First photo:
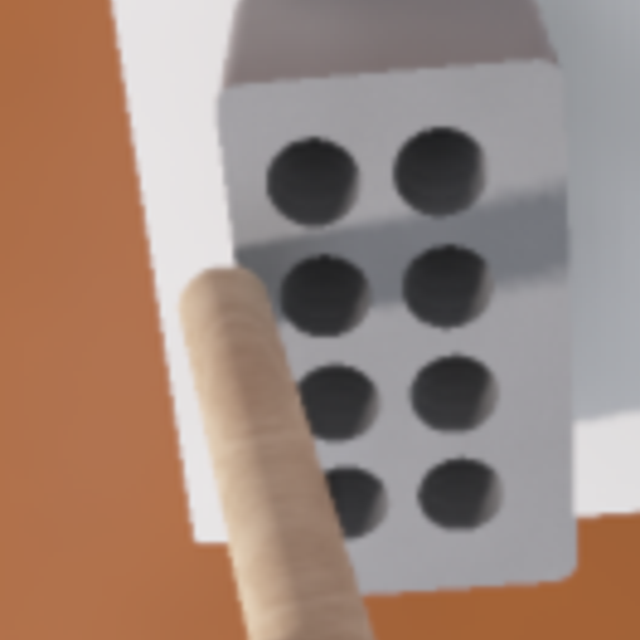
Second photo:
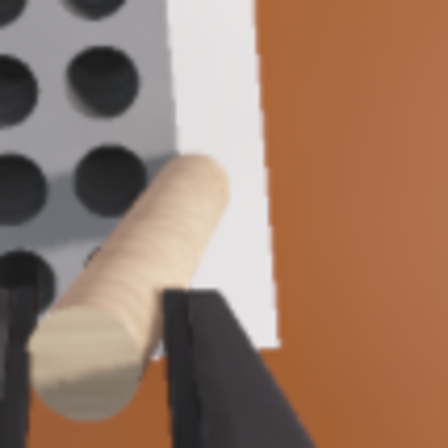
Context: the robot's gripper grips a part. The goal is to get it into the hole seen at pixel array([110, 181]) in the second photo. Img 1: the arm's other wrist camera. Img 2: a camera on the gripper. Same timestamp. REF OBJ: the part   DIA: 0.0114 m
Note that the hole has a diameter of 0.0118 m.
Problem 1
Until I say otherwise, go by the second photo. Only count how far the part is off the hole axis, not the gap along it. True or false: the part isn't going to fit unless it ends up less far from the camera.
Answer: True
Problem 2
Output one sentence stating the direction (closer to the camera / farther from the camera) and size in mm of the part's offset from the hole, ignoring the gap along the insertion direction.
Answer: The part is 2 mm farther from the camera.
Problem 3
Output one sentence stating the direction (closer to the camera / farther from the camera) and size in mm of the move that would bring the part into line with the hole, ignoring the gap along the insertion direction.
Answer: Move it 2 mm closer to the camera.
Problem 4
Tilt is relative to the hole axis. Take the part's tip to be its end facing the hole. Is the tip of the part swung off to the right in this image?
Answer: Yes.
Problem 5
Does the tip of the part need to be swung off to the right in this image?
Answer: No.
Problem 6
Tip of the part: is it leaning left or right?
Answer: Right.
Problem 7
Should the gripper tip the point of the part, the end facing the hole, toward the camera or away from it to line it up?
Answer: Toward the camera
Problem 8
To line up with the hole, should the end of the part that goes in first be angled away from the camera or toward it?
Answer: toward
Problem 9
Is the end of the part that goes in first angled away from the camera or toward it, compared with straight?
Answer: away
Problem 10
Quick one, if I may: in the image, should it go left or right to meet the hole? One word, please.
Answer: left
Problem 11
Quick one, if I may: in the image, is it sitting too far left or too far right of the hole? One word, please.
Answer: right
